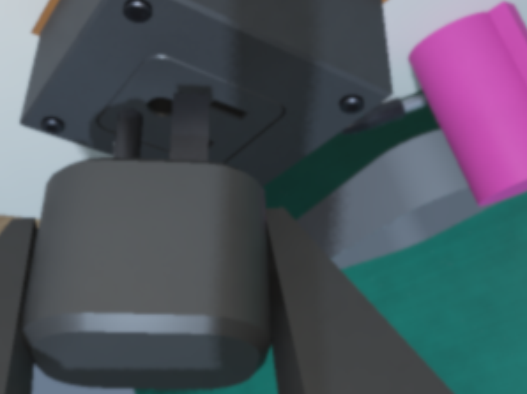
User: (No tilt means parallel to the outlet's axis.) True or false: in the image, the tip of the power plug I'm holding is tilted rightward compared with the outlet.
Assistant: False
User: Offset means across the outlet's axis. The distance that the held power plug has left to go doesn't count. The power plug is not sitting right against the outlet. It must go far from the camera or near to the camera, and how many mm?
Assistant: Far from the camera, by 6.4 mm.
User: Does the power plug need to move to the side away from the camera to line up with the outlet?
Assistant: Yes
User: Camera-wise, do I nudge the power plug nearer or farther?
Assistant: farther
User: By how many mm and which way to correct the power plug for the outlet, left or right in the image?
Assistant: 5.1 mm right
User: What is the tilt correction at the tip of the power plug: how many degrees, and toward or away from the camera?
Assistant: 4° toward the camera
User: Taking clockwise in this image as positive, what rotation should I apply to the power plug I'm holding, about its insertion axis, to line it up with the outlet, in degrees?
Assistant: +28°
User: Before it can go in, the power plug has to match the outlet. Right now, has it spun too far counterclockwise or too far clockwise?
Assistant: counterclockwise
